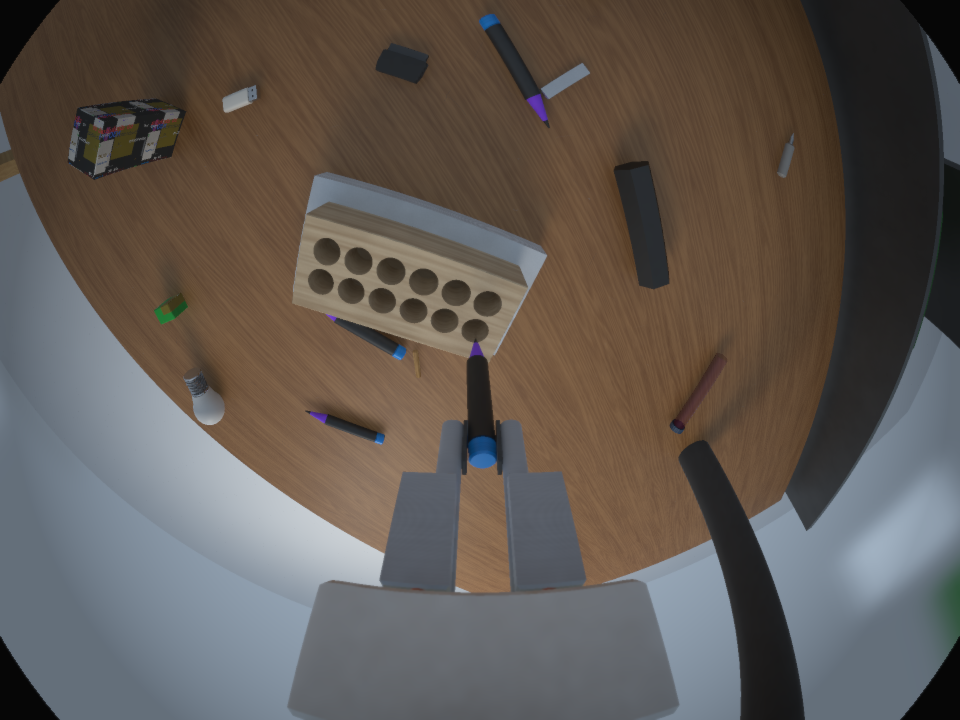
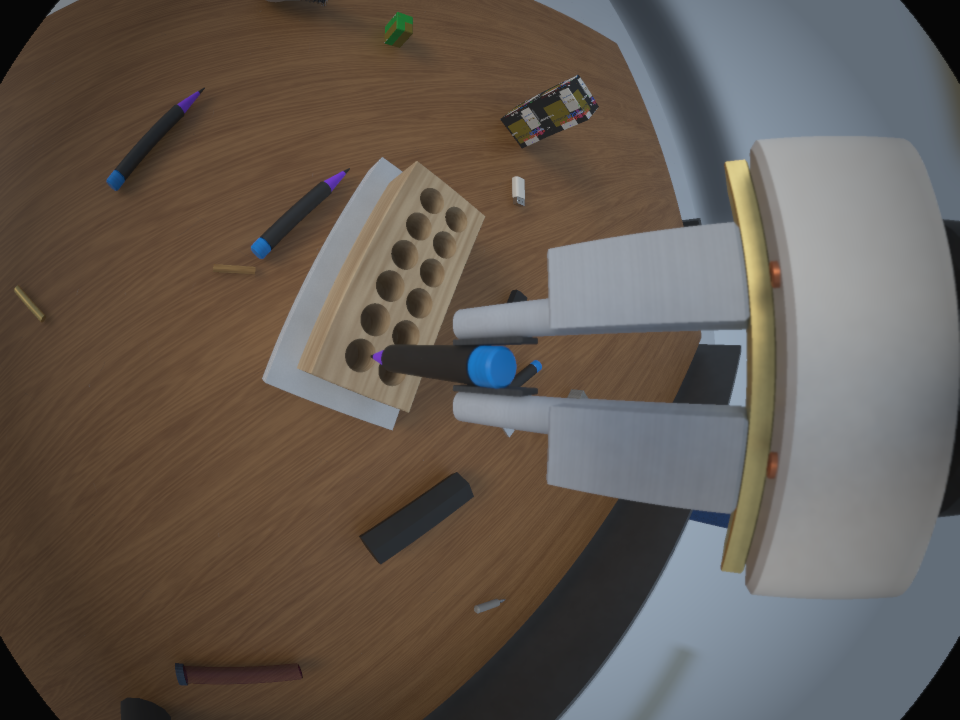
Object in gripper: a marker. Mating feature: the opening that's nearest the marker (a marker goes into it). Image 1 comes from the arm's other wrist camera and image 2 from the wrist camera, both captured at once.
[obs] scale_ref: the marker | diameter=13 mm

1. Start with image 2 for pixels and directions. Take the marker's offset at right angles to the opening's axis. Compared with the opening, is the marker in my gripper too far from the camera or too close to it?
It's too far from the camera.
